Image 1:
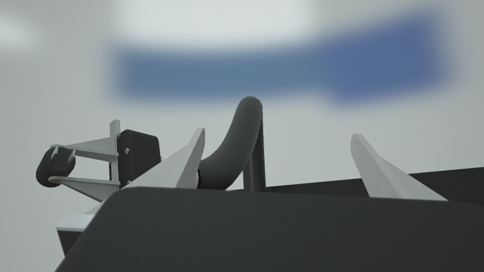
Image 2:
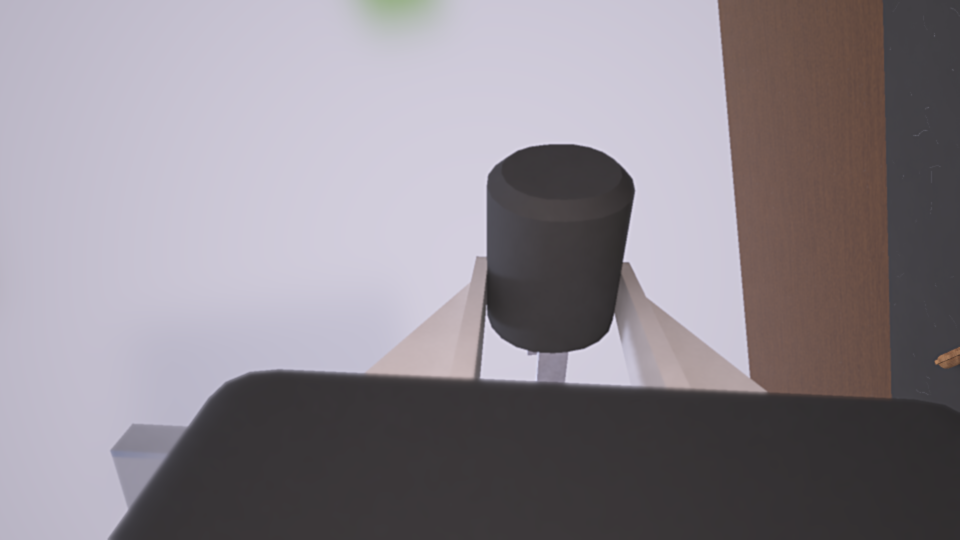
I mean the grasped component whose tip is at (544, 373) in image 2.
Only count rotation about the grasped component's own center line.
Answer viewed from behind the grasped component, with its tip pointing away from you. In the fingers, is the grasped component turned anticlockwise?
yes
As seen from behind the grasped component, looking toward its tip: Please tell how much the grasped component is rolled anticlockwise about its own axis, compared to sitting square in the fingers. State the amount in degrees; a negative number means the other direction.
8
